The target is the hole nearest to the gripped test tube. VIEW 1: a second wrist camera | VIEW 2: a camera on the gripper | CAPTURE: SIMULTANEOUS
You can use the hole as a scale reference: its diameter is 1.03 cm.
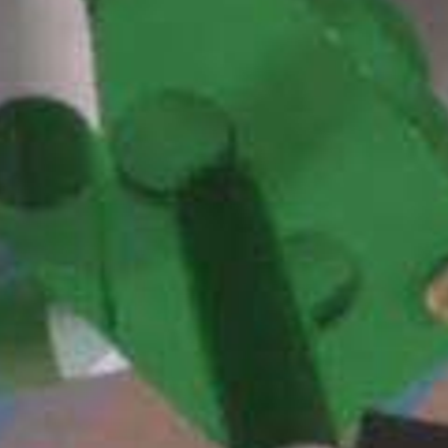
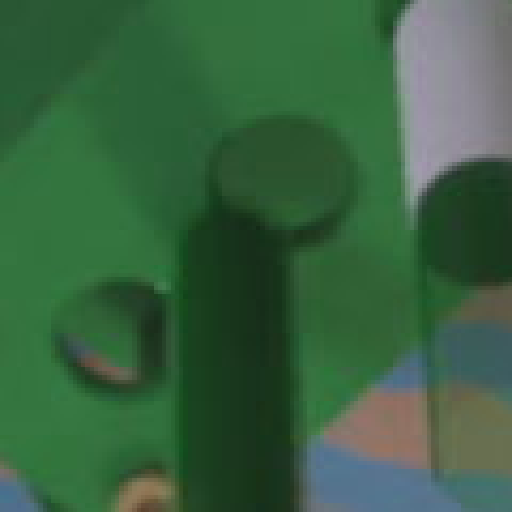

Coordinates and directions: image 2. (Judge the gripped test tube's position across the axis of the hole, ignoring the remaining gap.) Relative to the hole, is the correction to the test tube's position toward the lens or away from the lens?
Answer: Toward the lens

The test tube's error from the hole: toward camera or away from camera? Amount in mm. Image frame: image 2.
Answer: Away from camera, 4.8 mm.

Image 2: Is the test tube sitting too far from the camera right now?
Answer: Yes

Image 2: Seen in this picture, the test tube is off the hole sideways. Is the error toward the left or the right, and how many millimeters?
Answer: Toward the left, 3.8 mm

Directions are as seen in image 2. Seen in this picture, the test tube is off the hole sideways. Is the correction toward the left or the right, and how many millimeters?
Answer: Toward the right, 3.8 mm

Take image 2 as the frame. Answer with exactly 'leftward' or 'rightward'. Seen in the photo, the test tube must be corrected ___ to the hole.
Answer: rightward

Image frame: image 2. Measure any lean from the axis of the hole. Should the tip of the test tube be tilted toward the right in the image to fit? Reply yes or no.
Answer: yes

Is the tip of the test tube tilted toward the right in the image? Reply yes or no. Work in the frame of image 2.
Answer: no

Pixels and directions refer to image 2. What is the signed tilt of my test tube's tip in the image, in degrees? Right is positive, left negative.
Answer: -2°
